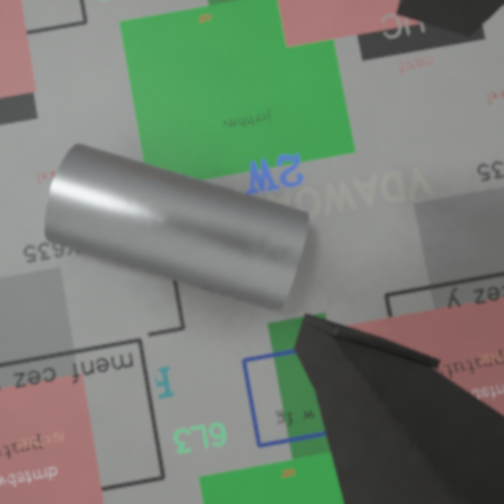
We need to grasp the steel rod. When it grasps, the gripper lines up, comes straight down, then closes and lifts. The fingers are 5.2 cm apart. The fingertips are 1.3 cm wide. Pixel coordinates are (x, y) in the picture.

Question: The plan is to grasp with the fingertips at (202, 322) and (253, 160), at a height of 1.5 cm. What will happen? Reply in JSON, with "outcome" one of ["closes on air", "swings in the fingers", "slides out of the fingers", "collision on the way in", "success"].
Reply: {"outcome": "success"}
